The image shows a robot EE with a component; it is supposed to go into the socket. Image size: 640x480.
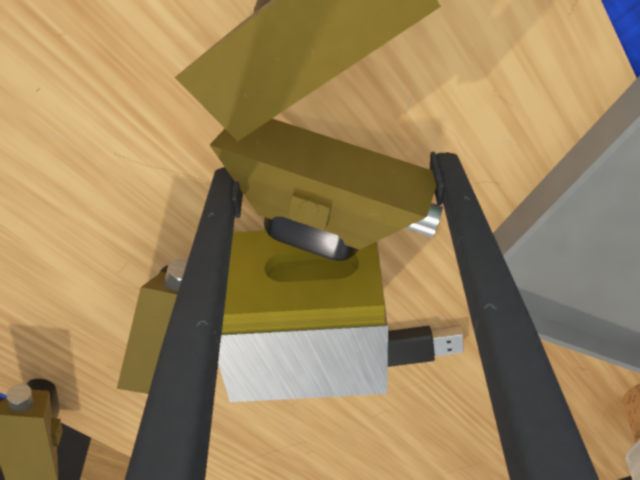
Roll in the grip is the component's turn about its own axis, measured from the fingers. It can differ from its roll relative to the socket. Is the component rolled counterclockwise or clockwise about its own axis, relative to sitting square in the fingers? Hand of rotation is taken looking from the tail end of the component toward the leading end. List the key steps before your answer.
Across its leading end, its midline runs from [267, 223] to [354, 253]
Square in the fingers, that would run from [264, 231] to [355, 243]
So it's rolled about 18° clockwise
So: clockwise
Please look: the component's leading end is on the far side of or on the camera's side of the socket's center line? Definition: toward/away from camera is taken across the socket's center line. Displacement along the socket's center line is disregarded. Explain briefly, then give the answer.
Leading end at [310, 237], socket at [311, 264]
Gap along the axis ≈ 13.4 mm
Pushed straight in, it lands at [313, 270]
Its miss has a component of 5.3 px towards the camera
Scale that way ≈ 2.32 px/mm
Offset = 5.3 / 2.32 = 2.3 mm
So: camera's side
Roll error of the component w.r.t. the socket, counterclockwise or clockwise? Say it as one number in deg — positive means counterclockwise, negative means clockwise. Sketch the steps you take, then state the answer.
Across its leading end, its midline runs from [267, 223] to [354, 253]
Matched to the socket, that would run from [264, 232] to [355, 243]
So it's rolled about 19° clockwise
So: -19
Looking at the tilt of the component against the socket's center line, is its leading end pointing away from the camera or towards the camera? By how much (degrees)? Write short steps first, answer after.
Leading end at [310, 237]
20 mm back along its center line: [323, 182]
If it were straight, that would be at [304, 183]
The difference has a component of 1.2 px away from the camera
At about 2.28 px/mm, that's 1.2 / 2.28 = 0.5 mm
Its tail end leans asin(0.5 / 20) = 1° that way, so its leading end points towards the camera
So: towards, 1°
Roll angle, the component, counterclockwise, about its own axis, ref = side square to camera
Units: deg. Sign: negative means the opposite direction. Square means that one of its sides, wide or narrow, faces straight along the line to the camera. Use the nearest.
-10
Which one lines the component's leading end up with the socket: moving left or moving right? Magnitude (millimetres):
left, 0.5 mm
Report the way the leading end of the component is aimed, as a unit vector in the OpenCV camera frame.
[-0.18, 0.75, 0.64]
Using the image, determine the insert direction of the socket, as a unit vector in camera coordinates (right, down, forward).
[0.07, 0.73, 0.68]
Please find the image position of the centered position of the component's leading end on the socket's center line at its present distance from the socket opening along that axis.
[308, 232]
